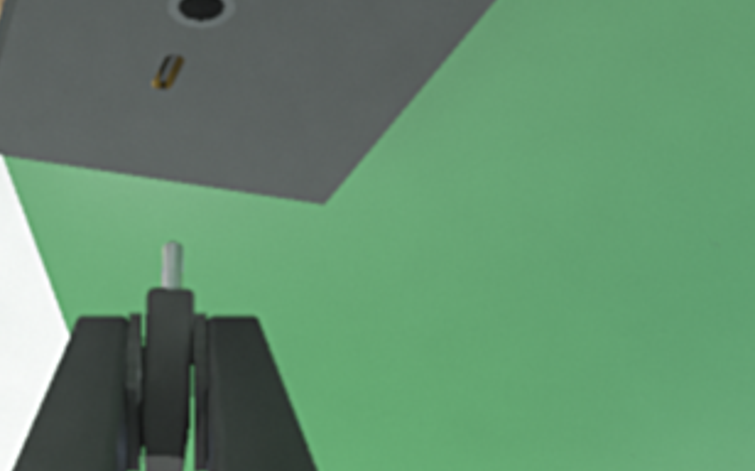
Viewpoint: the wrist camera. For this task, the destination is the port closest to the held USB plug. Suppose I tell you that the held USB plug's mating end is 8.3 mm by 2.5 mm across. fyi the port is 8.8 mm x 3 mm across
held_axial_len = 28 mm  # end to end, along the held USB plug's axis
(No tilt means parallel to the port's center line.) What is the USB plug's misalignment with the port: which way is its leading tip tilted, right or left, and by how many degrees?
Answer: Right, 2 degrees
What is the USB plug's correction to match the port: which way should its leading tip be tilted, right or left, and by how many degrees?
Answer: Left, 2 degrees
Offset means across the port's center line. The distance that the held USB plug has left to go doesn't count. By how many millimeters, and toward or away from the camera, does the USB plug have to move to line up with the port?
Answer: 2.1 mm away from the camera.
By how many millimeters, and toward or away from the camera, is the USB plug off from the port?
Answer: 2.1 mm toward the camera.
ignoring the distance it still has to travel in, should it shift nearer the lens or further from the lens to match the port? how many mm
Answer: further from the lens, 2.1 mm
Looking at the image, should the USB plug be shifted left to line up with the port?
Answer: Yes
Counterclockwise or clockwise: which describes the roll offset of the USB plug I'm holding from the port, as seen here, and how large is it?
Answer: Counterclockwise, 17°.
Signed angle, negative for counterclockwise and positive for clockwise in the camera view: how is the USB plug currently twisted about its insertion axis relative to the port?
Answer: -17°
